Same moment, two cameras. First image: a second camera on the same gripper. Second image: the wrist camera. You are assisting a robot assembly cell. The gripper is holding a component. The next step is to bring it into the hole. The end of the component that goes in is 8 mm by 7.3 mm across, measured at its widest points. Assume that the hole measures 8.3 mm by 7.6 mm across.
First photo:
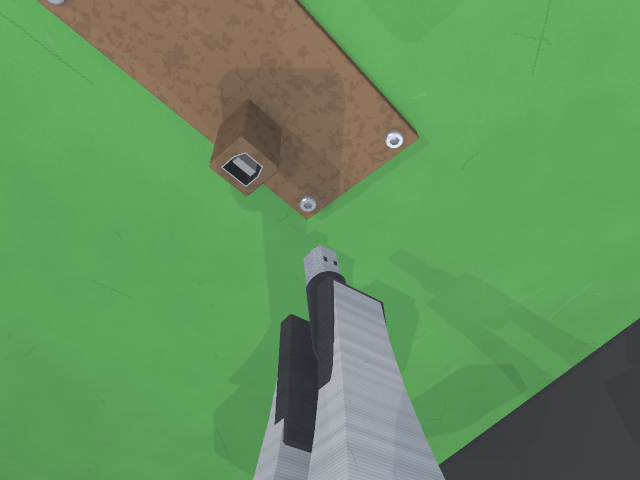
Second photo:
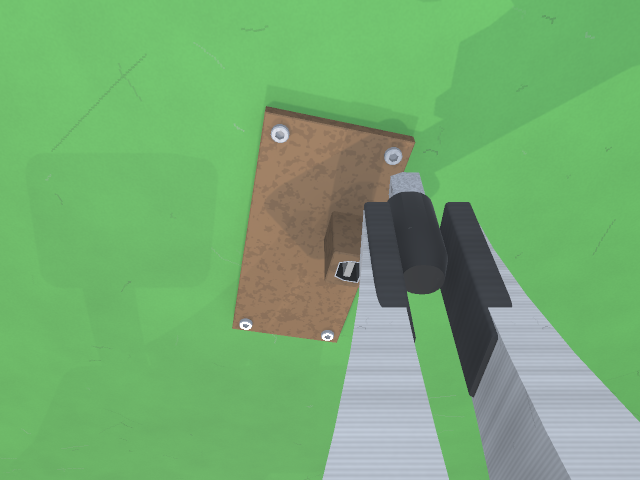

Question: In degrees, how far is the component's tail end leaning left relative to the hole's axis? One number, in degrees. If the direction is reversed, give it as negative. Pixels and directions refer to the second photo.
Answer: 2
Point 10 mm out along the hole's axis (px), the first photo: (240, 191)
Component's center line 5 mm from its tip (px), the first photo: (322, 267)
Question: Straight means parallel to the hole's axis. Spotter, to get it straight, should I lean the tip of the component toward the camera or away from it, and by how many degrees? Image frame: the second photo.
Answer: Toward the camera, 5°
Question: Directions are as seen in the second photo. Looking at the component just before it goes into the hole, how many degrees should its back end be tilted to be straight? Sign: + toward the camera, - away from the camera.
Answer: -5°
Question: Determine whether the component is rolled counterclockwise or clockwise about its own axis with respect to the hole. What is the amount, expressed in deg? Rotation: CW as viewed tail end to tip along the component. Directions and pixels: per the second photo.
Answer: Counterclockwise, 12°
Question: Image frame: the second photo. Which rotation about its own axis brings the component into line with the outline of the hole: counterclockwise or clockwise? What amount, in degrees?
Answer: Clockwise, 12°
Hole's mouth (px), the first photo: (243, 168)
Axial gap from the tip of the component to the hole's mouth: 2.3 mm
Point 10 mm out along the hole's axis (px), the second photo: (350, 294)
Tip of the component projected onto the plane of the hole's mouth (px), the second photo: (402, 180)
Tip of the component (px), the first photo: (320, 255)
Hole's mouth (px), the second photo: (349, 271)
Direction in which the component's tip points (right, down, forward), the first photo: [-0.10, -0.66, 0.75]
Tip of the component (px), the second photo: (403, 185)
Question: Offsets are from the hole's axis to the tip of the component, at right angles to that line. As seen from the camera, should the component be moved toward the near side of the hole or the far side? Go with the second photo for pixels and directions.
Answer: far
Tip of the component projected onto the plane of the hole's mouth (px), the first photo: (320, 250)
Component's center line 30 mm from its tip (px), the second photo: (417, 253)
